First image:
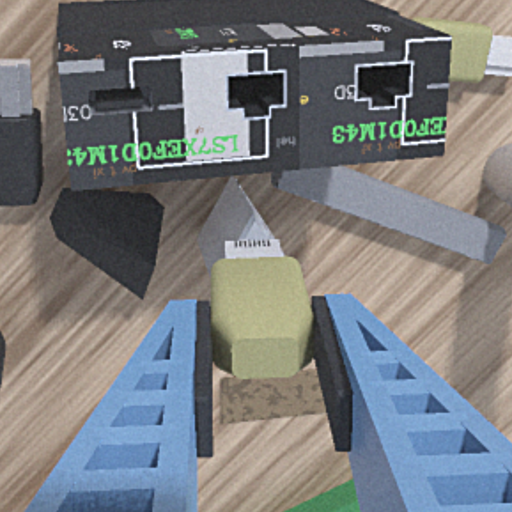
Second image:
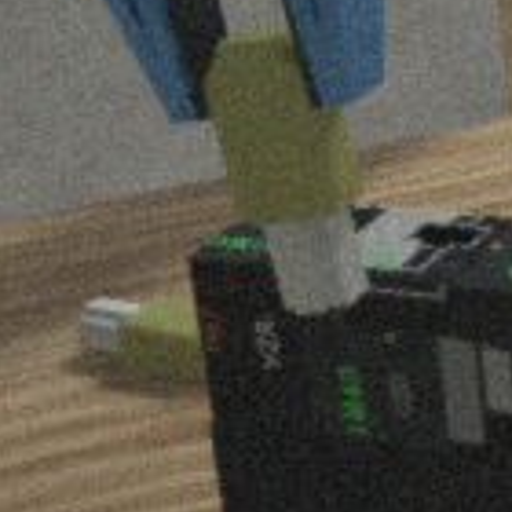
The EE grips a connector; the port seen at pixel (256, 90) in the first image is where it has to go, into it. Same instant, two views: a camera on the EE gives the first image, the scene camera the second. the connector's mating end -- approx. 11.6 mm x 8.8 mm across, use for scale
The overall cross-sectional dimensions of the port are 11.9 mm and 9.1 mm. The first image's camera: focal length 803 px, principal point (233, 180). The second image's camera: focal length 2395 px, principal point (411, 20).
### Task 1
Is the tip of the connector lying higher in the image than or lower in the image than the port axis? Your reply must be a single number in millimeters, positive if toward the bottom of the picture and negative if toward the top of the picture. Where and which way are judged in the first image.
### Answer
+35.3
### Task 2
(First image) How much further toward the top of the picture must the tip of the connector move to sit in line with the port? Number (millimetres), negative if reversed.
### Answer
+35.3
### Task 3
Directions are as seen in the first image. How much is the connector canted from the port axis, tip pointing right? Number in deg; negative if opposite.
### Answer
+9
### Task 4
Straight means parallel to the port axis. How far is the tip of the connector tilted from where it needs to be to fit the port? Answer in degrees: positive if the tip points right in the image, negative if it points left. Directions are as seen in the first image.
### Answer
+9°
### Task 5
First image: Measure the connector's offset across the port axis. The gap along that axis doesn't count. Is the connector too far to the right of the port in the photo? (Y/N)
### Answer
N
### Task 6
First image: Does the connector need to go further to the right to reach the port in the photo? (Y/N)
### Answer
Y
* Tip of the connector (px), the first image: (252, 253)
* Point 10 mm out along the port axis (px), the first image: (267, 102)
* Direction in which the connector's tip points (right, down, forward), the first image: [-0.03, -0.32, 0.95]
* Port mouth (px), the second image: (447, 234)
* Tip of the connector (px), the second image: (327, 299)
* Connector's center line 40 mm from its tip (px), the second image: (261, 51)
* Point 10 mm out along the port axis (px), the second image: (440, 178)
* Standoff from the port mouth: 3.9 mm
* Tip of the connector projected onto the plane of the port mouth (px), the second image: (330, 322)
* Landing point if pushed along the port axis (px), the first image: (248, 246)
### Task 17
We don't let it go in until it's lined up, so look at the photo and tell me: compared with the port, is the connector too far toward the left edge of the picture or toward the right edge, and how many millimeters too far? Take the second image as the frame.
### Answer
Toward the left edge, 20.1 mm
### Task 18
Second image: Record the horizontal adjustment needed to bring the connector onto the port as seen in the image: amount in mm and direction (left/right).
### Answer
20.1 mm right
